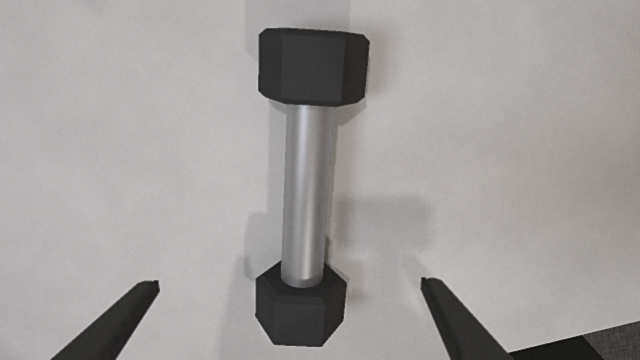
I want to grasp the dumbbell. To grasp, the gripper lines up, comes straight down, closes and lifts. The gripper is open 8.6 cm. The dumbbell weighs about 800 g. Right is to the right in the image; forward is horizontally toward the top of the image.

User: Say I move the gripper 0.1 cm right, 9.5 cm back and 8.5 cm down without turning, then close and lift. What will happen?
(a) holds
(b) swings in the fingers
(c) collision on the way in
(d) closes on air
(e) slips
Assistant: d

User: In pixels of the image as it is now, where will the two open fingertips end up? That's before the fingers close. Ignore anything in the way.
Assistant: (233, 342) and (375, 340)

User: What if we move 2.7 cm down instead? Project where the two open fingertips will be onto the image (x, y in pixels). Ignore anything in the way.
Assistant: (185, 246) and (403, 244)
